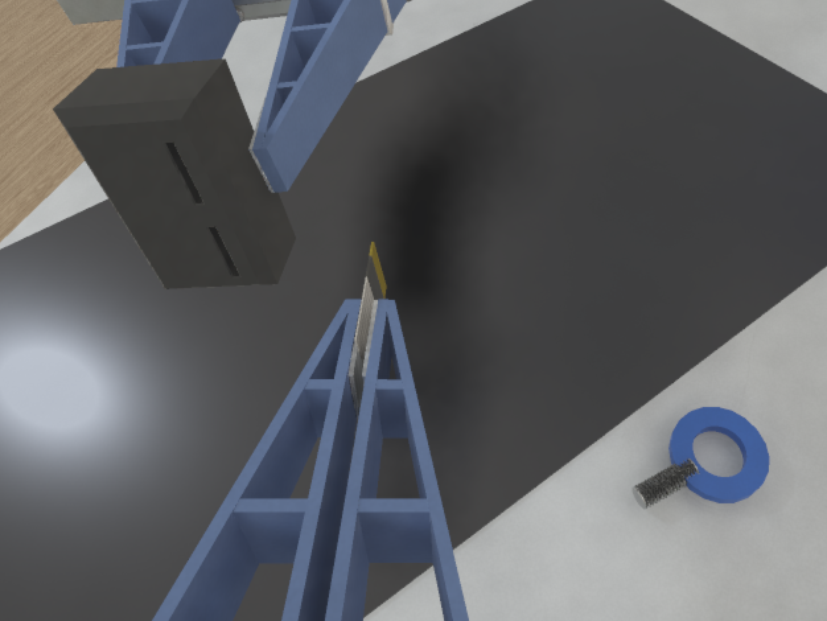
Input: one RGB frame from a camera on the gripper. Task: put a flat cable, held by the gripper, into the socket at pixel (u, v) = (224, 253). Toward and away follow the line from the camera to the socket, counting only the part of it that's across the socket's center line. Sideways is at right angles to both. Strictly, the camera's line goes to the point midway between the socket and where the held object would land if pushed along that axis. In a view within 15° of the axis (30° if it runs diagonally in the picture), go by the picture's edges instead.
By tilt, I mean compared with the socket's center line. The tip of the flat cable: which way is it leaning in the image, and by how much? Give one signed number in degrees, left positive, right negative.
2.7°
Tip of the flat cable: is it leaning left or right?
Left.
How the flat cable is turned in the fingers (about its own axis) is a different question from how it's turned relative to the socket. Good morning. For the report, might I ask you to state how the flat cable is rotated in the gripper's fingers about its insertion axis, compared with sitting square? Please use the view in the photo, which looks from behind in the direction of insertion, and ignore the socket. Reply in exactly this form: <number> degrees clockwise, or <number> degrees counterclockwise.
7.1 degrees counterclockwise
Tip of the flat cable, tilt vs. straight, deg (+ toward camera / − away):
-1.7°
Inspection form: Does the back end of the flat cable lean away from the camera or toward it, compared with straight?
The back end leans 1.7° toward the camera.
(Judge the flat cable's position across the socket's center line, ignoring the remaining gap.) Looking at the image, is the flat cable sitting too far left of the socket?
No
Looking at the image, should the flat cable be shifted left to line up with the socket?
Yes
